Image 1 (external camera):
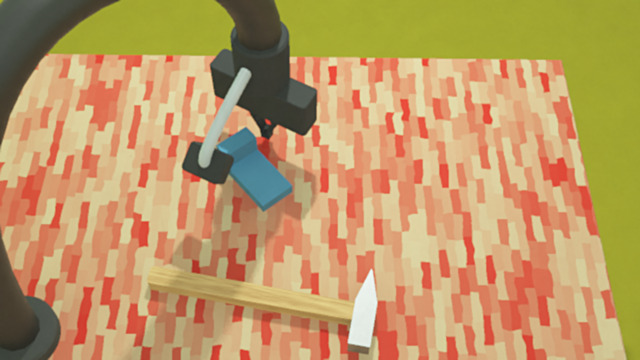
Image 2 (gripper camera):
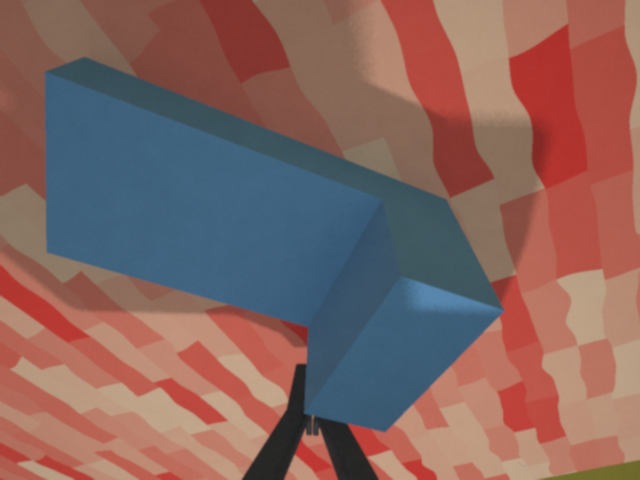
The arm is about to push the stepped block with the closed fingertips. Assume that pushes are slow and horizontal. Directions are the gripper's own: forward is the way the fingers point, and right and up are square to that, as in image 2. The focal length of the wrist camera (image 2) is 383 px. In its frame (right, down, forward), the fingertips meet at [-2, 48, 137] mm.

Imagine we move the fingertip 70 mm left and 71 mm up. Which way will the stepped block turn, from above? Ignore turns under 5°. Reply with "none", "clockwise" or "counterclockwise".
clockwise

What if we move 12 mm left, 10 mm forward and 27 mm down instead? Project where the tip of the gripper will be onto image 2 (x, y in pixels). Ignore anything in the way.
[286, 393]

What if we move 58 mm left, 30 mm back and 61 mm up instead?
[28, 312]
